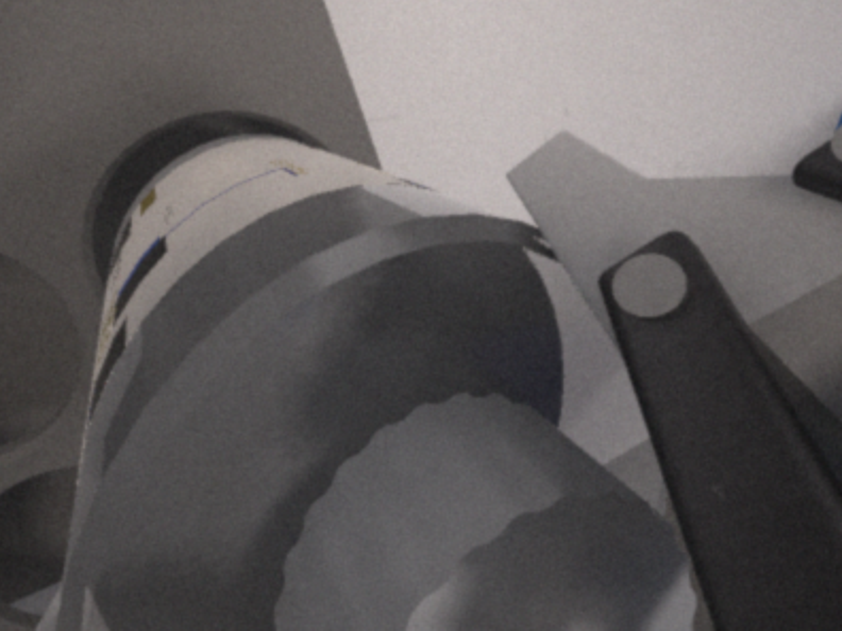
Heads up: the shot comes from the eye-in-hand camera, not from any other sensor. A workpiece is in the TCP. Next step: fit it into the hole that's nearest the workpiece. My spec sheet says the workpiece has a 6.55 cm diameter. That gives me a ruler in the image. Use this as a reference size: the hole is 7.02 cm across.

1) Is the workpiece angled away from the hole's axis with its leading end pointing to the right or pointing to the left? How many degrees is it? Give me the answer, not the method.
left, 11°

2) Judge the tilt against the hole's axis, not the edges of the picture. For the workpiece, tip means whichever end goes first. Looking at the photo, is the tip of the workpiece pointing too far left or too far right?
It's pointing too far left.

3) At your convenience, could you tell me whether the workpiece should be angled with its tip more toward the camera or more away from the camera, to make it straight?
Toward

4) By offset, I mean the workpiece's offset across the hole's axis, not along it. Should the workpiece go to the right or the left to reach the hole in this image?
The left

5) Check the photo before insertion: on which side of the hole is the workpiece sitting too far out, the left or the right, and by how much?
The right, 5.2 mm
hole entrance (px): x=229, y=244
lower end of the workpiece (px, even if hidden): x=250, y=261
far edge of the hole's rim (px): x=233, y=353
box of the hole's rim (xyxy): [90, 118, 356, 354]
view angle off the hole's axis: 29°
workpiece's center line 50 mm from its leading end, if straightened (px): x=261, y=432
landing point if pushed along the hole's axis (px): x=249, y=245
